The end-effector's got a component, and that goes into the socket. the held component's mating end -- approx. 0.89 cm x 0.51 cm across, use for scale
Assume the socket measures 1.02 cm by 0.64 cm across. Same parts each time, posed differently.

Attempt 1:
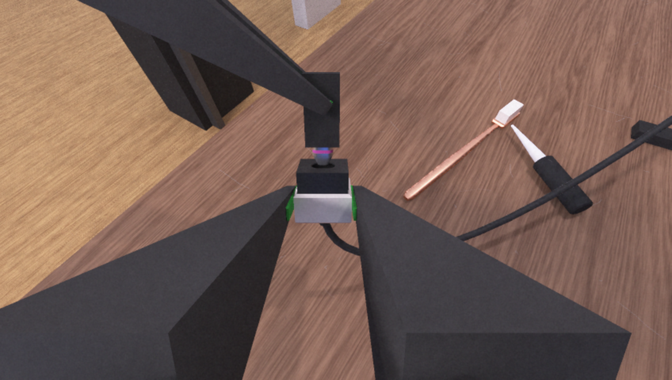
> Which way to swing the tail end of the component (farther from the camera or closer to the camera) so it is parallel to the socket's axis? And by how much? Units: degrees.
0°
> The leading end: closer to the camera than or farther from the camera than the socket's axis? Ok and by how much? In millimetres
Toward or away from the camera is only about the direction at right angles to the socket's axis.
0.0 mm
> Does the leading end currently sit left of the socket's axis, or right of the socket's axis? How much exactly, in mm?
0.0 mm
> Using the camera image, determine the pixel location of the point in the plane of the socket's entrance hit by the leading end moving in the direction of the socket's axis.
(323, 165)

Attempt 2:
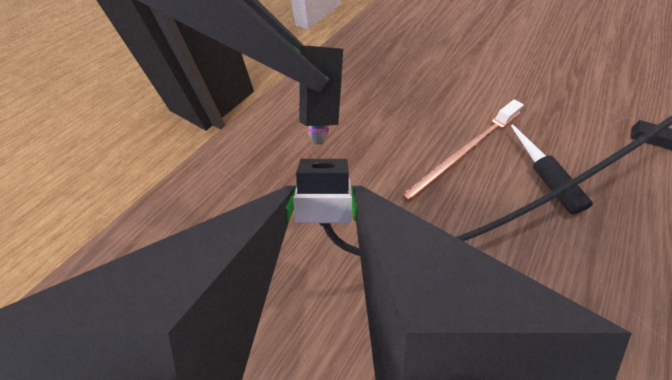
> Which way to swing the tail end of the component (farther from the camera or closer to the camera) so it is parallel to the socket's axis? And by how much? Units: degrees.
closer, 2°
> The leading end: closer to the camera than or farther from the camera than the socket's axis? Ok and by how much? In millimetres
farther, 0.8 mm
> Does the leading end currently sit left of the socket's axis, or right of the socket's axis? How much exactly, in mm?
left, 2.1 mm
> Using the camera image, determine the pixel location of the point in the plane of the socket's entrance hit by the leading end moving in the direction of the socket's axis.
(318, 164)

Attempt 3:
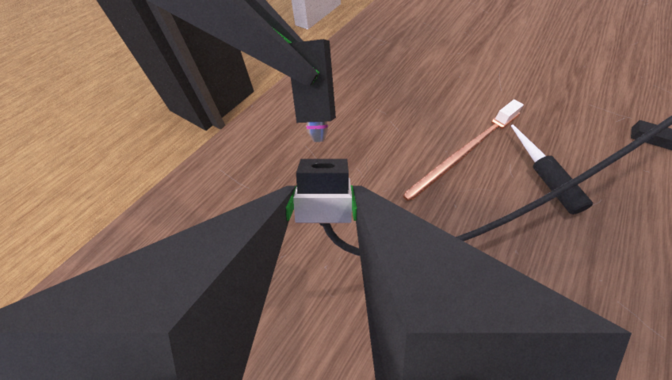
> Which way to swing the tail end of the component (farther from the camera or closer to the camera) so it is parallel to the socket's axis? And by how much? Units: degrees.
closer, 4°
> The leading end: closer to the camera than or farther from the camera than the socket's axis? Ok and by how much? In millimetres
closer, 1.9 mm
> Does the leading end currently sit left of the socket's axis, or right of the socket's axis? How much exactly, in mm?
left, 1.7 mm
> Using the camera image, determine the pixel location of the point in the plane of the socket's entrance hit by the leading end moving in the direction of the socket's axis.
(319, 167)

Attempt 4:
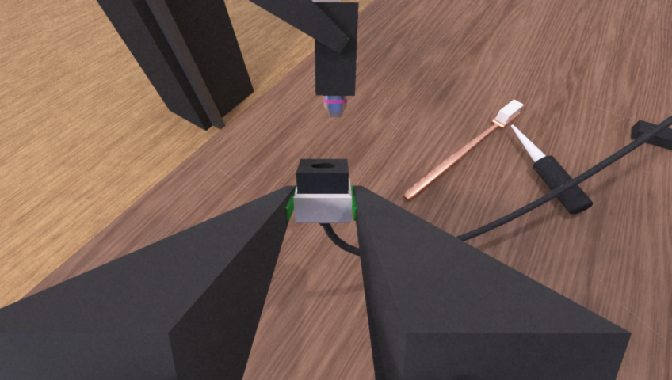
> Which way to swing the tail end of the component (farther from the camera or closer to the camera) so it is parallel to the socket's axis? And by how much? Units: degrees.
farther, 2°
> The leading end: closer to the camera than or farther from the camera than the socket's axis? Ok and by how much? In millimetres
closer, 6.6 mm
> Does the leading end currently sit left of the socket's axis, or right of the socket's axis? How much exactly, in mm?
right, 5.2 mm
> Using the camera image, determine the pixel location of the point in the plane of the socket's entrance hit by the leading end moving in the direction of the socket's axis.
(335, 170)

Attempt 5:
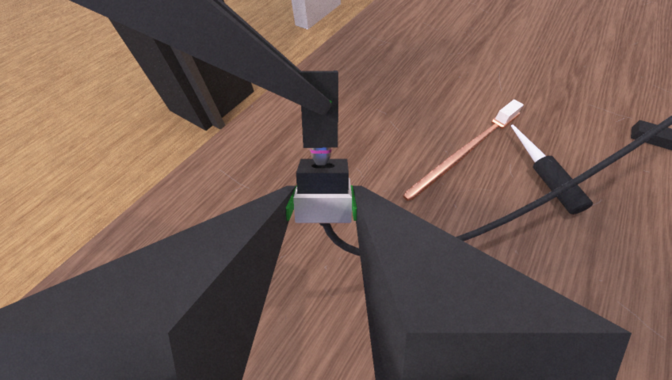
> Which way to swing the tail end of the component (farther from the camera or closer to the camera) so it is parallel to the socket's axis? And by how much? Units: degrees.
farther, 1°
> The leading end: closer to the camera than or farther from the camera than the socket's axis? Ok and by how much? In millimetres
closer, 1.4 mm
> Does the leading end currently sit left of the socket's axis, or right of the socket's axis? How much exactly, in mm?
left, 0.8 mm
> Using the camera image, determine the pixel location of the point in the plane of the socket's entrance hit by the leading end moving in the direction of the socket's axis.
(321, 166)

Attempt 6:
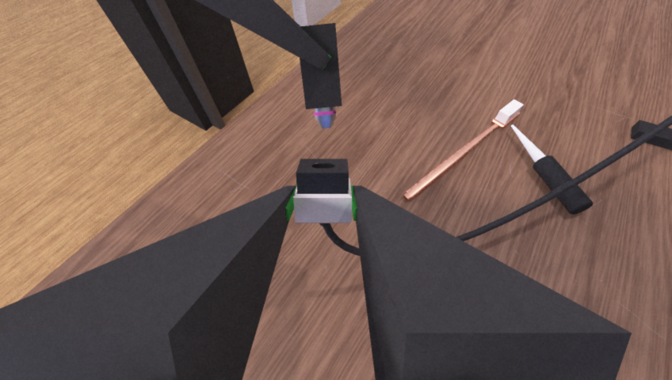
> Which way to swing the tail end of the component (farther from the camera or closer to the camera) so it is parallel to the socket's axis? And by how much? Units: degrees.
closer, 4°
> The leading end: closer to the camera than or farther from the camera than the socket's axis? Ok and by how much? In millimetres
closer, 0.1 mm
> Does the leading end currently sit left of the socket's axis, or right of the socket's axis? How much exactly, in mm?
right, 1.6 mm
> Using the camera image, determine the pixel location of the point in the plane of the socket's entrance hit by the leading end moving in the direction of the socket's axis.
(326, 165)

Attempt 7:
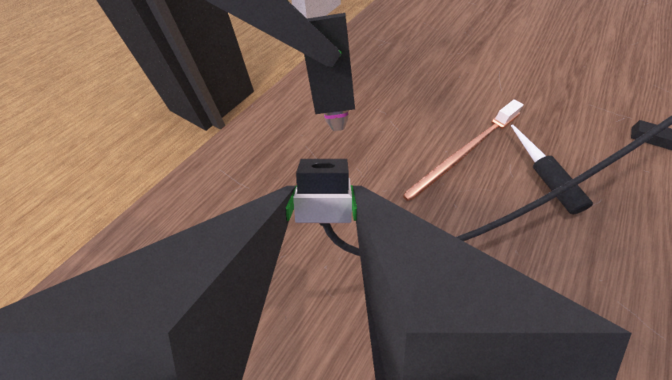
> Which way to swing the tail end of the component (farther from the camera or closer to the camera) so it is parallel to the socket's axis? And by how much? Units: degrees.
farther, 11°
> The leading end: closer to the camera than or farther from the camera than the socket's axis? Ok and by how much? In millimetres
closer, 10.7 mm
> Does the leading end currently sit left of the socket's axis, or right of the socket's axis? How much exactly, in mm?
right, 6.4 mm
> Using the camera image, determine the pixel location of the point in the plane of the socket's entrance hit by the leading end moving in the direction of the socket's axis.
(338, 174)
